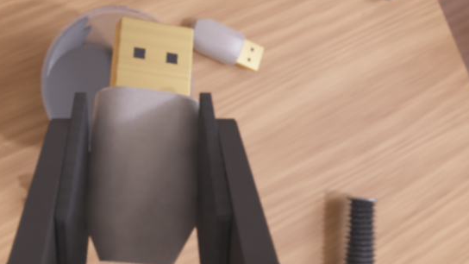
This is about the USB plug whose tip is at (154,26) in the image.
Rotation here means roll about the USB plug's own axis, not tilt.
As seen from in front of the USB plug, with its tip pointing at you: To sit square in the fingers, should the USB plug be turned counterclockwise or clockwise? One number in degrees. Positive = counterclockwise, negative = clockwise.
-15
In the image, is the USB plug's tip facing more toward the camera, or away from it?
Away
